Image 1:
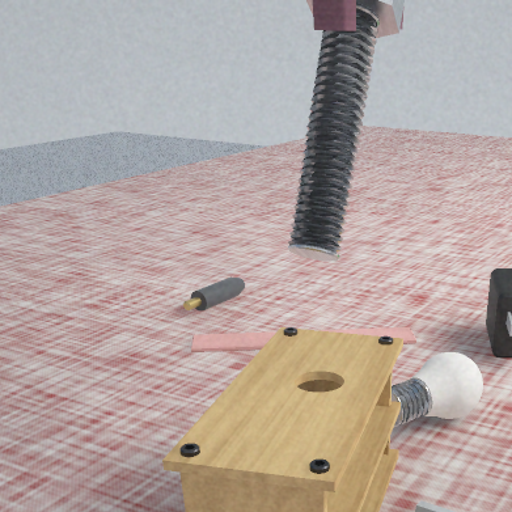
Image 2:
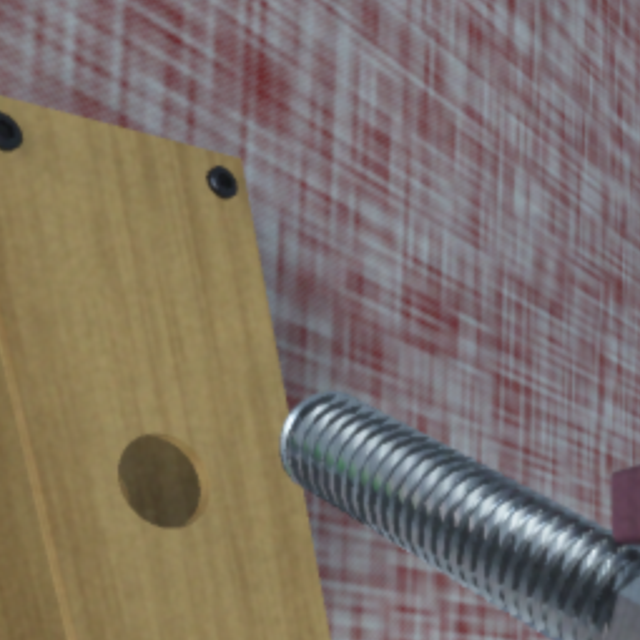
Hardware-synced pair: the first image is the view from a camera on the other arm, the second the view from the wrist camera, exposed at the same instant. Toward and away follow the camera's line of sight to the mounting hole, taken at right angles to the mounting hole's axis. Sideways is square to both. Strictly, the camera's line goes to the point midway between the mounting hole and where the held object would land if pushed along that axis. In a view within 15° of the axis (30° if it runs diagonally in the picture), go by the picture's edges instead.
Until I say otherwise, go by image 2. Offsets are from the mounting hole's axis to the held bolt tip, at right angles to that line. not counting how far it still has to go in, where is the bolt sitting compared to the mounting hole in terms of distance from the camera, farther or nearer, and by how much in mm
farther, 0.7 mm
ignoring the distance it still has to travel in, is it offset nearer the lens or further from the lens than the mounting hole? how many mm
further from the lens, 0.7 mm
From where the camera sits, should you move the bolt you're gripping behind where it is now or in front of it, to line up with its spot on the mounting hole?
In front
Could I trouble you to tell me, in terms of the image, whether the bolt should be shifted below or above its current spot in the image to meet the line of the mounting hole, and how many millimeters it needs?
Below, 1.4 mm
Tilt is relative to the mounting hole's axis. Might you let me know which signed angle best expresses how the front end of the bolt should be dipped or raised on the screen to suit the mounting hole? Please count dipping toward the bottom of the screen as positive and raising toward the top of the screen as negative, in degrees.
+26°
